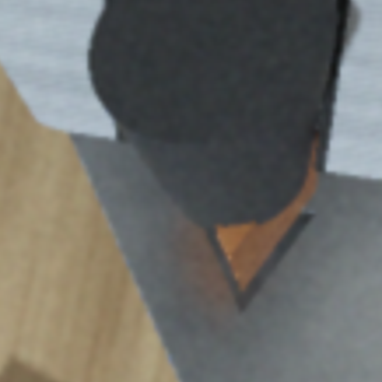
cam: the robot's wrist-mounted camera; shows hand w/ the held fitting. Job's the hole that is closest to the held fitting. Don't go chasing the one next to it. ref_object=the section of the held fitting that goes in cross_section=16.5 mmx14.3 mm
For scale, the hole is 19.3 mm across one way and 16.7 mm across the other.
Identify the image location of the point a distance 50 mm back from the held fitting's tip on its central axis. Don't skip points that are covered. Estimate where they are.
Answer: (220,75)

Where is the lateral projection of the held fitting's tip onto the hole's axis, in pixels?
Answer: (252,227)

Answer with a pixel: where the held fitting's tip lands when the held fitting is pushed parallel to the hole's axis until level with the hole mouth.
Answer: (248,239)

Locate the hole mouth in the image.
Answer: (249,240)

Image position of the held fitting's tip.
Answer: (251,226)

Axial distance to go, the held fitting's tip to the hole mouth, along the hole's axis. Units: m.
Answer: Can't tell exactly from nearly end-on: probably 0.0040 to 0.0180 m. A look from the side would settle it.

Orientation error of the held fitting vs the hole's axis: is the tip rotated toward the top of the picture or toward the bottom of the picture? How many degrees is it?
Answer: down, 3.4°

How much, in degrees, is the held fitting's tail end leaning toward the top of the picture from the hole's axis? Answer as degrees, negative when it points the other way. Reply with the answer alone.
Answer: 3.4

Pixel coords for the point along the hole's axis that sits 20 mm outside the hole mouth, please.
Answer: (255,214)
